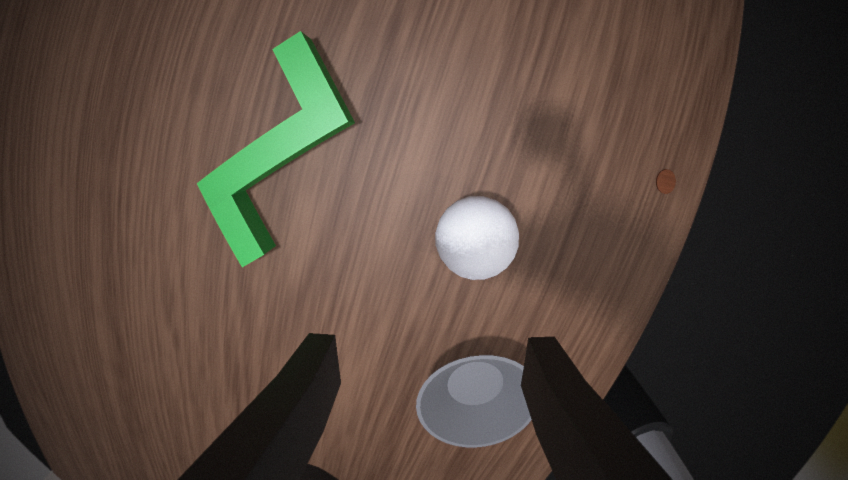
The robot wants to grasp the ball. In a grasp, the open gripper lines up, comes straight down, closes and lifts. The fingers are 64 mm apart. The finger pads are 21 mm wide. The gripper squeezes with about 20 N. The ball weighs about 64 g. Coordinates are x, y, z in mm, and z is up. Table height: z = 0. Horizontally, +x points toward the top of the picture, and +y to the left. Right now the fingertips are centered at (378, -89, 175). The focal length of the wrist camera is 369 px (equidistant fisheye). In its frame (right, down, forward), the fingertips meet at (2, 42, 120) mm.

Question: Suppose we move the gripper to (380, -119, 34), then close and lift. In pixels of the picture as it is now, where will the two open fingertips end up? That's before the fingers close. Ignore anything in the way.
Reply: (430, 243) and (521, 244)

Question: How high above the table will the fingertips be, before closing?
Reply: 34 mm

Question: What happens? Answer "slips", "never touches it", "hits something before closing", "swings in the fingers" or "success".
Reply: success

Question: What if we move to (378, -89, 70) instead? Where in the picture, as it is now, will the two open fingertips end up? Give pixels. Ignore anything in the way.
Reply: (379, 262) and (485, 263)

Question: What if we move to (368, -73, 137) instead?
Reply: (325, 329) and (467, 333)
